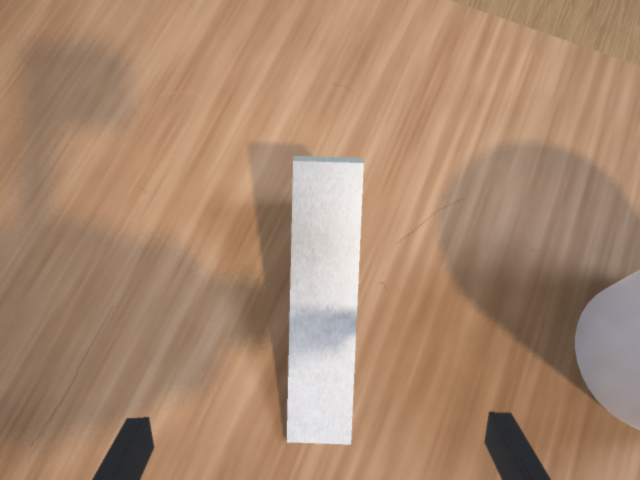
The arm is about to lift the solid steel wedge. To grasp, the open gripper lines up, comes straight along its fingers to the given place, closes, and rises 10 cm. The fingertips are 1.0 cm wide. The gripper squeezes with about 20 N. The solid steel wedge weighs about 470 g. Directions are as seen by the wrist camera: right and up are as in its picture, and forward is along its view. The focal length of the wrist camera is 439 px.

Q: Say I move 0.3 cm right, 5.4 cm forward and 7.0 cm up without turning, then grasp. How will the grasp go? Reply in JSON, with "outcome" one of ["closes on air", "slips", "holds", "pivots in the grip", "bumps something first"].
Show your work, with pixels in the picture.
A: Open fingertips: [217, 175] and [438, 172]
Their height above the table: 3.8 cm
Way in: clear.
The fingers overlap it by 0.7 cm from their tips.
Width at the pads: 2.4 cm
Once gripped, the pads press on it head-on.
Weight: about 470 g
Center of mass: [324, 272]
The pads can hold that.
Answer: {"outcome": "holds"}
